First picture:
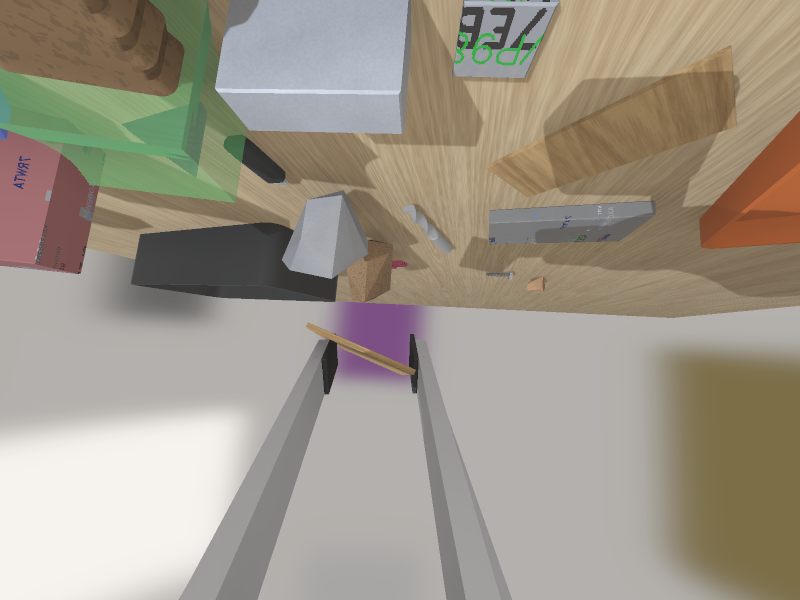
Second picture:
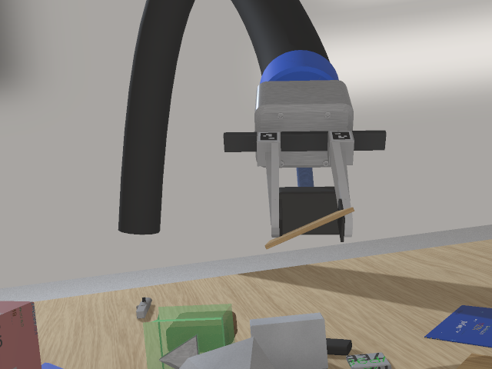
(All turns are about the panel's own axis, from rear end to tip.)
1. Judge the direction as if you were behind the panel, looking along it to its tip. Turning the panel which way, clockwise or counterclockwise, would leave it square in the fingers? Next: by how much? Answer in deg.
Counterclockwise, 23°
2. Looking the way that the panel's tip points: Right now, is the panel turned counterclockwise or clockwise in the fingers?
Clockwise
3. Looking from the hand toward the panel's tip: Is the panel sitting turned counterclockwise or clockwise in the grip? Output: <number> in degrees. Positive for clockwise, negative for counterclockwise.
23
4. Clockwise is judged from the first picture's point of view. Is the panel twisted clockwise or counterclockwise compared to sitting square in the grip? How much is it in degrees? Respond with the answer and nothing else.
Clockwise, 23°
